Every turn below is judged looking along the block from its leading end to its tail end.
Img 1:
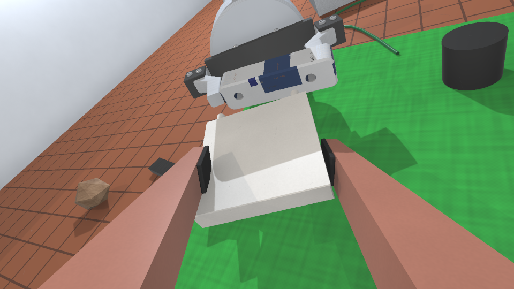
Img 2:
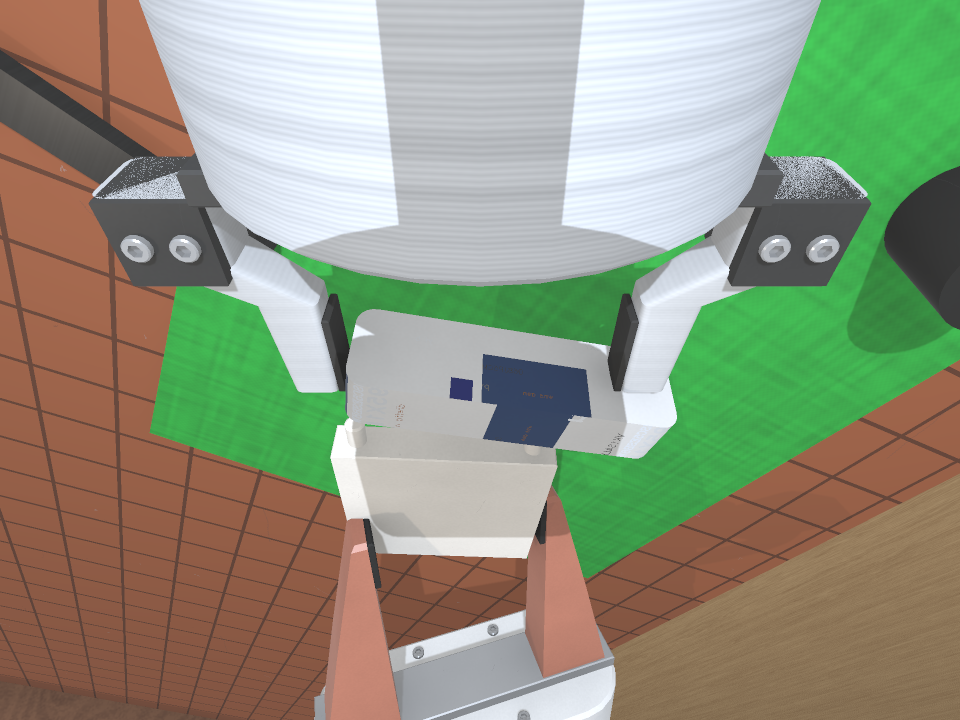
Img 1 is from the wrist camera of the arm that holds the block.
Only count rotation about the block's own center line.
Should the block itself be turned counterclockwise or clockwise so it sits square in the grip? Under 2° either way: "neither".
Counterclockwise
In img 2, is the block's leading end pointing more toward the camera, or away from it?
Toward
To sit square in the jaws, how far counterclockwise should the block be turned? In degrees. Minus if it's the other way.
17
